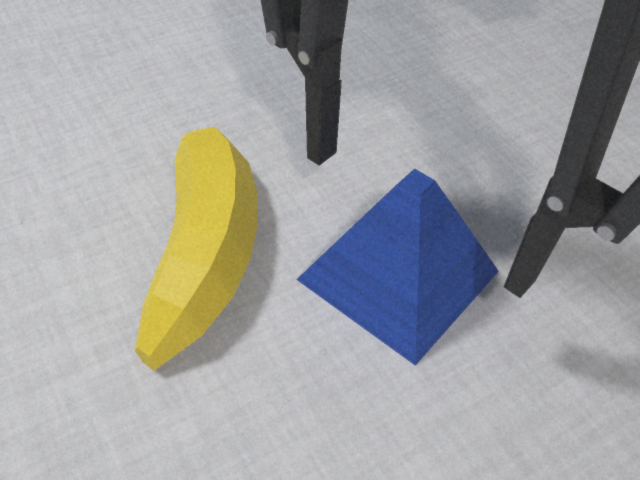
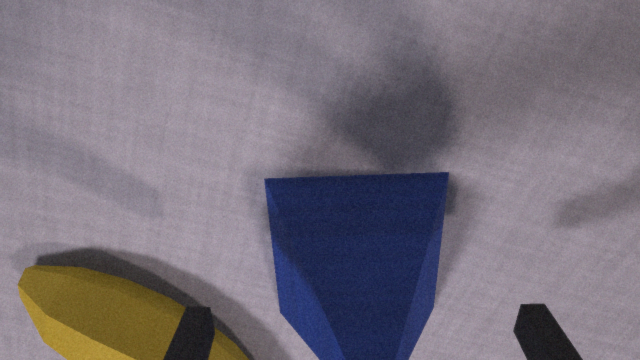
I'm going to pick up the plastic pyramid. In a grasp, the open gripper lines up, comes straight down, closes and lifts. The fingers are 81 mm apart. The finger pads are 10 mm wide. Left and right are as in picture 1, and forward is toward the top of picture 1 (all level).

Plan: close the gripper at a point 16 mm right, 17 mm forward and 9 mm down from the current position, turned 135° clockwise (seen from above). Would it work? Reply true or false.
false
